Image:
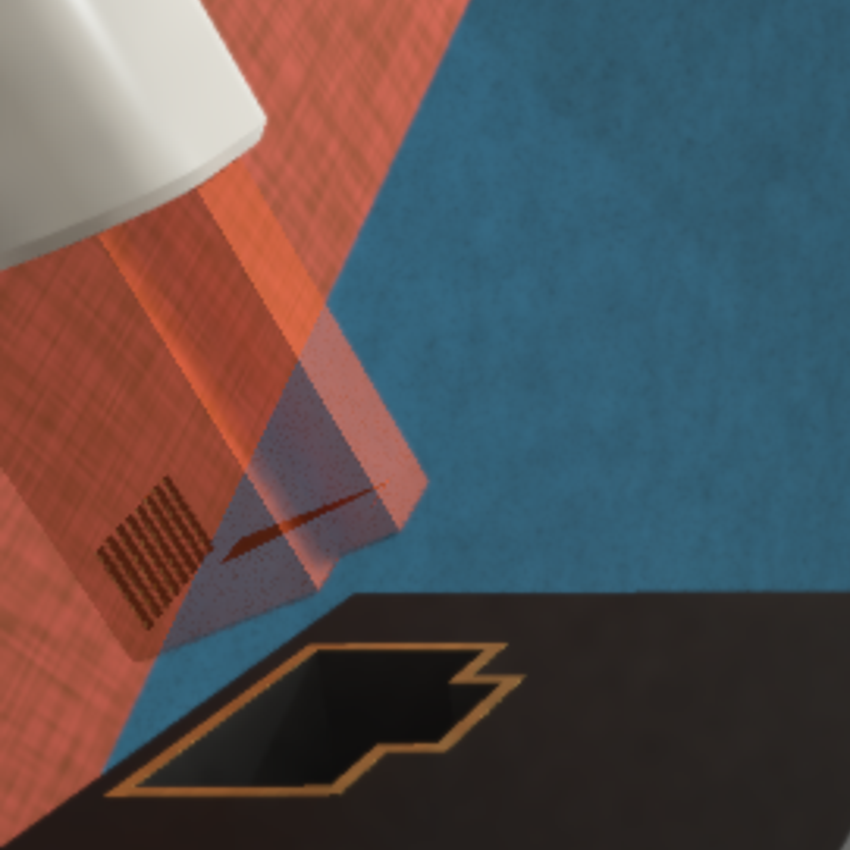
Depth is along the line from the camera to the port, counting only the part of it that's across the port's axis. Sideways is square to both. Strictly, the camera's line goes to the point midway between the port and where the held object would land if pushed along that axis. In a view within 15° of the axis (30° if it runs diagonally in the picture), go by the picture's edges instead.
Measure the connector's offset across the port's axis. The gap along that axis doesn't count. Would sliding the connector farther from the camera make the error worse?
Yes
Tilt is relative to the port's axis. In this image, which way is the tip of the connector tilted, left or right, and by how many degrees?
Right, 19 degrees
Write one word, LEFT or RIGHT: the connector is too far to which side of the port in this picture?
LEFT
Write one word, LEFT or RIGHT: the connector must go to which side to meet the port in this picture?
RIGHT
